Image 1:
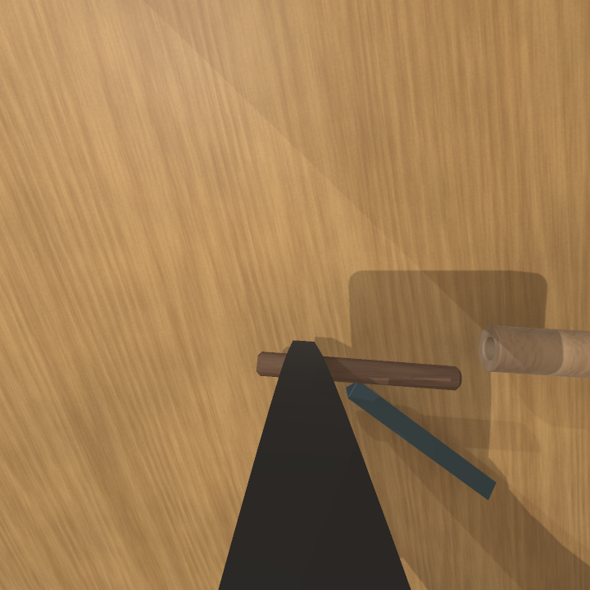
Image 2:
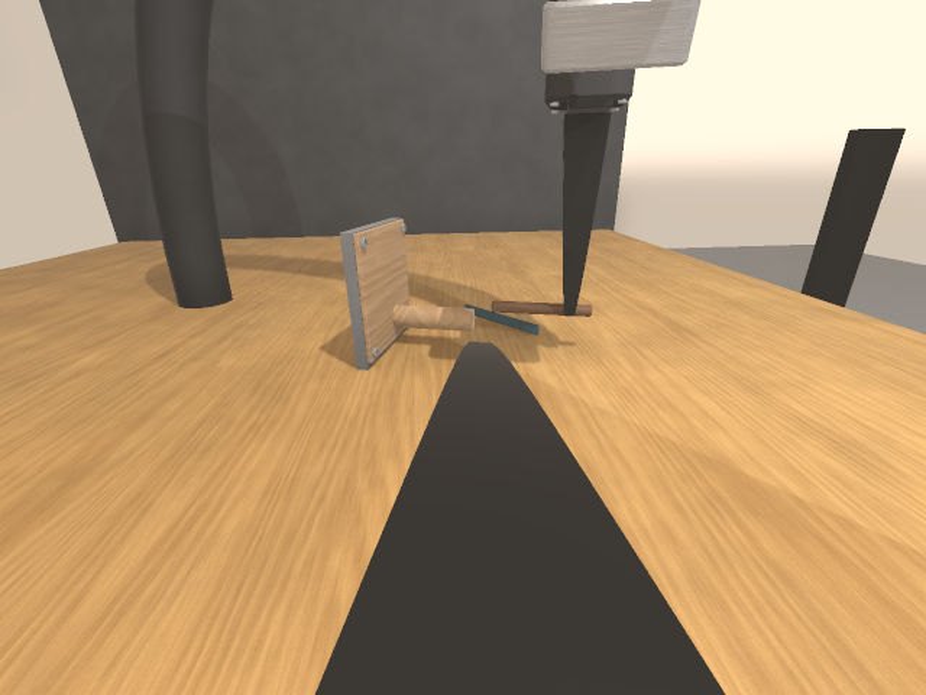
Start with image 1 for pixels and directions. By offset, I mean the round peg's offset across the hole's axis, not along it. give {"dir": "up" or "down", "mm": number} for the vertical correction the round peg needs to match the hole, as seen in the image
{"dir": "up", "mm": 11.3}
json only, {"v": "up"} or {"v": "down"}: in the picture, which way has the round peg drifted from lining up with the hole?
{"v": "down"}
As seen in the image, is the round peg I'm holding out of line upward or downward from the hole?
downward
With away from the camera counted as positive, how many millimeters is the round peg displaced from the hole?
-4.0 mm
